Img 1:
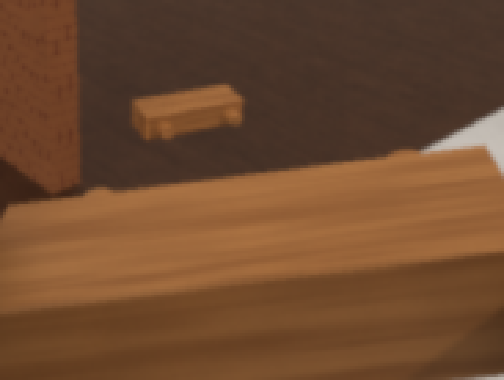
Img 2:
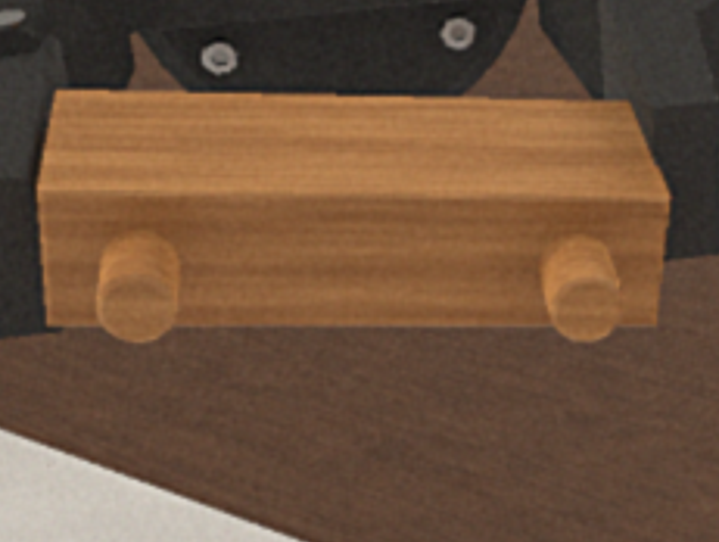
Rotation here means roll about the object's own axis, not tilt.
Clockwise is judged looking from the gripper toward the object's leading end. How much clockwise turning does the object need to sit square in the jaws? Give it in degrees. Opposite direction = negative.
+8
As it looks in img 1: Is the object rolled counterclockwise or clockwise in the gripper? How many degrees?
counterclockwise, 8 deg
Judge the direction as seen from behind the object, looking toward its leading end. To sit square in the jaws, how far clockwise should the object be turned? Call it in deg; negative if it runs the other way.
+8
